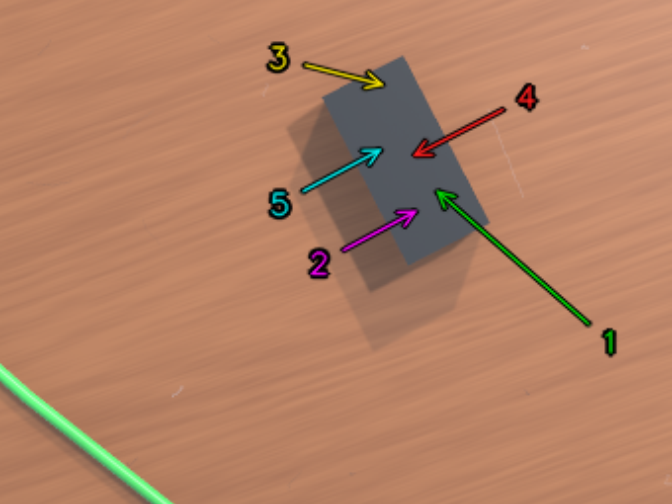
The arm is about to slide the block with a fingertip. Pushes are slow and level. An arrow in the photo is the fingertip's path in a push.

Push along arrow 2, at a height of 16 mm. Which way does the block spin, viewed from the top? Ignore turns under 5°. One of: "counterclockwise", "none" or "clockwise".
counterclockwise

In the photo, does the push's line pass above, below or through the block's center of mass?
Below it

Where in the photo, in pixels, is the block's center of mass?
[405, 160]

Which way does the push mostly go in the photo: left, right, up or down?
right

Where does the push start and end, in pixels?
From [343, 250] to [414, 211]
